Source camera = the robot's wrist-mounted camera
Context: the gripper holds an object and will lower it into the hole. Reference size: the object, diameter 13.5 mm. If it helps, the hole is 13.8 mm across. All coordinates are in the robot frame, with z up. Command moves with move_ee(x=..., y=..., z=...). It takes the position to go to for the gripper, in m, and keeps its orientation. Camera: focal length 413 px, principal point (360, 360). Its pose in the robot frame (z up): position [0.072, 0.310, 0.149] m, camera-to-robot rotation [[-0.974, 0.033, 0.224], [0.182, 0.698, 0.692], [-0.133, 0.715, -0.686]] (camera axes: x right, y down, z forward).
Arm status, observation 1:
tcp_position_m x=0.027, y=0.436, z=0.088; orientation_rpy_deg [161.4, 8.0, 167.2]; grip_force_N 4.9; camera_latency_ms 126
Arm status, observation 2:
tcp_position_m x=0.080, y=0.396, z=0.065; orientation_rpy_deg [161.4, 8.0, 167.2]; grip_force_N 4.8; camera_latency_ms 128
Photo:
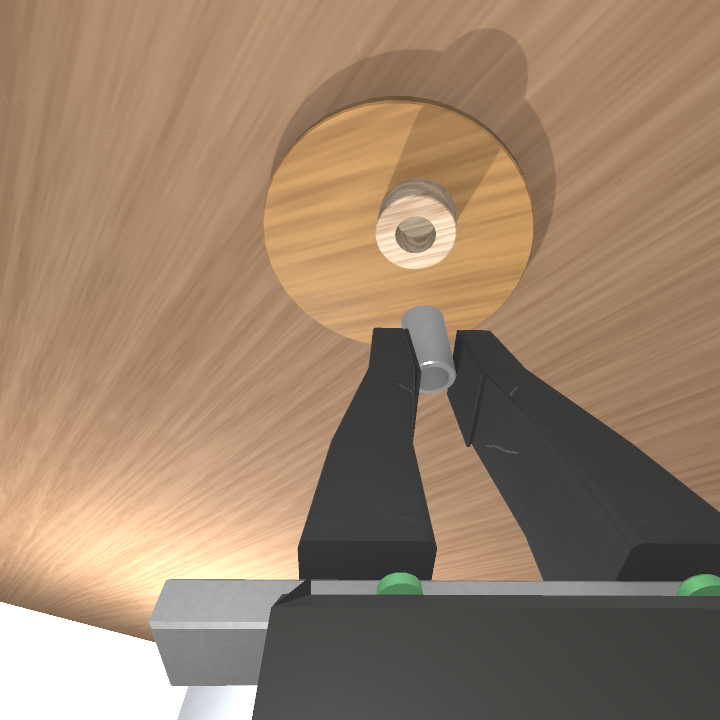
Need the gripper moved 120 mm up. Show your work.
Now at x=0.080, y=0.396, z=0.065
Move by x=0.000, y=0.000, z=0.120
x: 0.080 + 0.000 = 0.080
y: 0.396 + 0.000 = 0.396
z: 0.065 + 0.120 = 0.185
Answer: move_ee(x=0.080, y=0.396, z=0.185)
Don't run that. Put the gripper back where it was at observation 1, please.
move_ee(x=0.027, y=0.436, z=0.088)
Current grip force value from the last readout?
4.8 N
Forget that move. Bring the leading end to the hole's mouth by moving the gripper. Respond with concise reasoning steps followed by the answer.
Now at x=0.080, y=0.396, z=0.065
Move by x=0.002, y=-0.014, z=-0.029
x: 0.080 + 0.002 = 0.082
y: 0.396 - 0.014 = 0.382
z: 0.065 - 0.029 = 0.036
Answer: move_ee(x=0.082, y=0.382, z=0.036)
